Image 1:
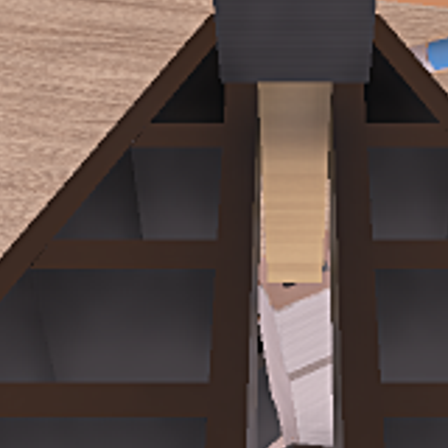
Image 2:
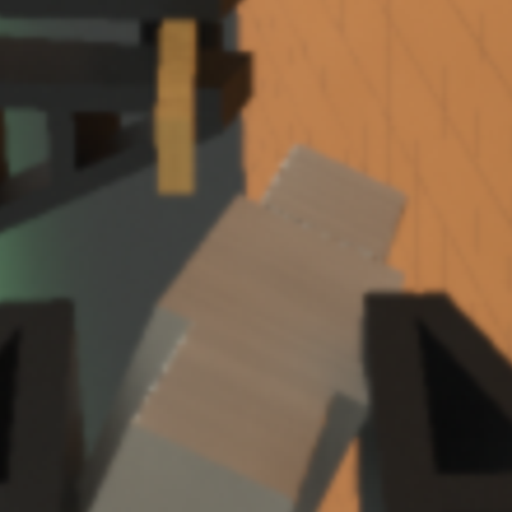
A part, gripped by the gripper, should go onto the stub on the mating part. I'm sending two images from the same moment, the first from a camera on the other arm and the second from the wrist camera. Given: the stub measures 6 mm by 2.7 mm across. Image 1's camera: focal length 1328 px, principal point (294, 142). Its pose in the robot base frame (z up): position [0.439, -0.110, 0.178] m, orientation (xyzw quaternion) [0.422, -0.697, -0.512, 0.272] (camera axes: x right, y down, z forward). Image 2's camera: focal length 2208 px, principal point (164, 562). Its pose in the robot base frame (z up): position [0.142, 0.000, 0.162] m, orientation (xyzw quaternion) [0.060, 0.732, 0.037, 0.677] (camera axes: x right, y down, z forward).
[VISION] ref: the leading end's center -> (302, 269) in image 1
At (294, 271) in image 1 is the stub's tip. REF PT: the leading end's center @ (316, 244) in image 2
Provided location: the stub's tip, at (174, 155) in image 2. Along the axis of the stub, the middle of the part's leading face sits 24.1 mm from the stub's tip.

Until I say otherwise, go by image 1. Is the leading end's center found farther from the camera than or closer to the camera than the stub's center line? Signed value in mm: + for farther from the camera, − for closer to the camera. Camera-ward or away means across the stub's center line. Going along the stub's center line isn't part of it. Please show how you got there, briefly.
Image 1: leading end at (302, 269), stub at (294, 271)
Image 2: leading end at (316, 244), stub at (174, 155)
Let g be the gap along the axis, d the offset away from image 1's camera, and s the offset to the right in image 1
s ≈ 0.9 mm
In image 1 it looks -0.2 mm out along the axis: 0.38 g - 0.93 d + 0.01 s = -0.2
In image 2 it looks 9.9 mm across the axis (right is positive): 1.0 d - 0.07 s = 9.9
Solving: g = 23.8 mm, d = 10.0 mm
Final answer: 10.0
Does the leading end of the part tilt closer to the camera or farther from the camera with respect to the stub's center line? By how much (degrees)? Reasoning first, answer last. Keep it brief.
Leading end at (302, 269)
50 mm back along its center line: (326, 434)
If it were straight, that would be at (301, 385)
The difference has a component of 50.9 px closer to the camera
At about 6.02 px/mm, that's 50.9 / 6.02 = 8.5 mm
Its tail end leans asin(8.5 / 50) = 10° that way, so its leading end points farther from the camera
Final answer: 10 deg farther
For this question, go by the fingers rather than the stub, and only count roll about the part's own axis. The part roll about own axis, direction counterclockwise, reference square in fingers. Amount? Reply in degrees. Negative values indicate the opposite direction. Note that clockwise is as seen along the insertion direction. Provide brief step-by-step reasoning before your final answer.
Across its leading end, its midline runs from (261, 287) to (343, 252)
Square in the fingers, that would run from (257, 271) to (348, 268)
So it's rolled about 25° clockwise
Final answer: -25
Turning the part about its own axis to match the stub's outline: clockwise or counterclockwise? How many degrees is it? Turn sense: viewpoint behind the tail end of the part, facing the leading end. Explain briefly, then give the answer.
Across its leading end, its midline runs from (261, 287) to (343, 252)
Matched to the stub, that would run from (257, 271) to (348, 267)
So it's rolled about 25° clockwise
Final answer: 25 deg counterclockwise
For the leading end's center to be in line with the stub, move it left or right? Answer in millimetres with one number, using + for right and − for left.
-0.9
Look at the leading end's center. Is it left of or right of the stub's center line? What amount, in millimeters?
0.9 mm right
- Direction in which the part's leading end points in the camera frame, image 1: [-0.08, -0.61, -0.79]
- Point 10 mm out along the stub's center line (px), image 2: (173, 196)
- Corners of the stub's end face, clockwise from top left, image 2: (156, 118), (191, 117), (193, 192), (158, 192)
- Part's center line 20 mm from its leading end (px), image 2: (275, 331)
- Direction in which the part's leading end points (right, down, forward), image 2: [0.19, -0.39, 0.90]
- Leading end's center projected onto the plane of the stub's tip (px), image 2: (302, 139)
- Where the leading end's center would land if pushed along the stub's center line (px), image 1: (303, 190)
